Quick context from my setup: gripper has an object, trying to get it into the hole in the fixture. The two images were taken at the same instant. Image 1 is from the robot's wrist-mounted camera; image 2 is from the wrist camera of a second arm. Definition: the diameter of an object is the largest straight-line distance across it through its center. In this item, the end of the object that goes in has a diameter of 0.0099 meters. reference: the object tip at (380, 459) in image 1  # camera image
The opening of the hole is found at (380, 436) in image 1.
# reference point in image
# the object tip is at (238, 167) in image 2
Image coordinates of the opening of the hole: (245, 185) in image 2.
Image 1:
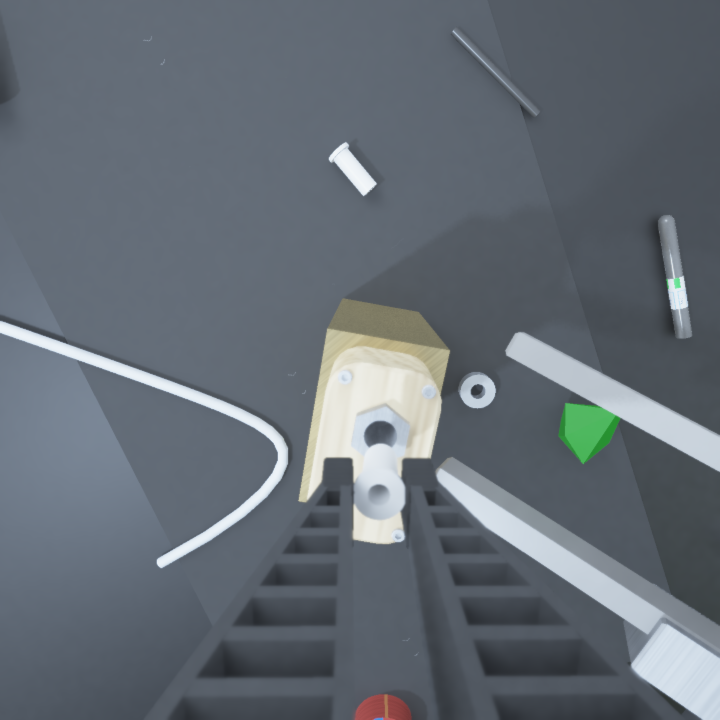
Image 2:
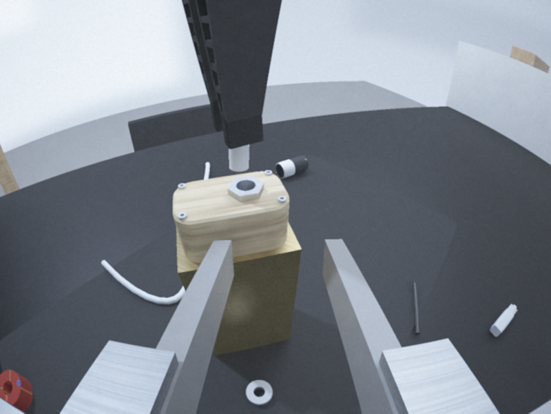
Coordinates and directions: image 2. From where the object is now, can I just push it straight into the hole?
No. Tilt the object's back end 3.6° left and 3.8° towards the camera, pivoting on its tip. Move the object 3.0 mm right and 0.9 mm away from the camera. Then guide it straight in.
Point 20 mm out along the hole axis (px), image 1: (382, 460)
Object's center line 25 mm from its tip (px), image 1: (379, 490)
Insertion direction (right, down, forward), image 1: [0.01, -0.20, 0.98]
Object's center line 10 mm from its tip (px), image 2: (239, 149)
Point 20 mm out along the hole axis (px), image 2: (244, 152)
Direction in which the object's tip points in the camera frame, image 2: [-0.07, 0.83, 0.56]
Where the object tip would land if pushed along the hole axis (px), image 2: (240, 186)
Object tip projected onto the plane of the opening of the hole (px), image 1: (379, 445)
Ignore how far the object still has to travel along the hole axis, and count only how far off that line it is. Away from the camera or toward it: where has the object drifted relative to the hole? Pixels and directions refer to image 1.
Away from it
